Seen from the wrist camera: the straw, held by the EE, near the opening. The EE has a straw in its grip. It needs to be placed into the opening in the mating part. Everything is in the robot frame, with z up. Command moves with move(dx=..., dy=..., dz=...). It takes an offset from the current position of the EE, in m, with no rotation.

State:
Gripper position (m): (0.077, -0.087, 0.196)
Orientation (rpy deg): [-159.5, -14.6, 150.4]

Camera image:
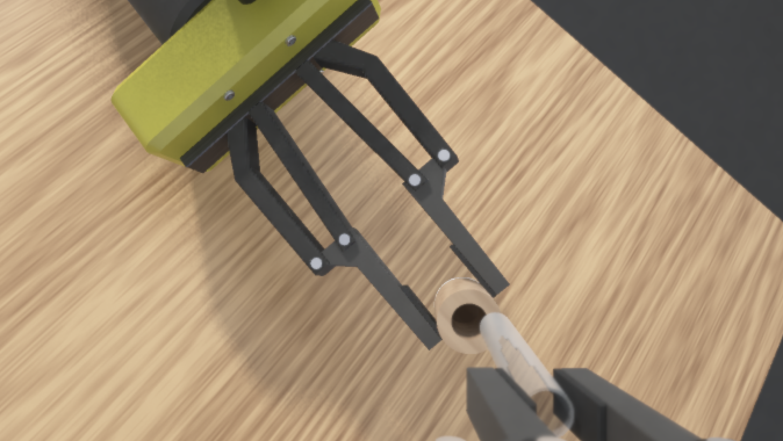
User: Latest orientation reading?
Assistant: [-159.5, -14.6, 150.4]
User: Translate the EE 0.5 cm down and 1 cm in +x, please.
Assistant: move(dx=0.010, dy=0.000, dz=-0.005)
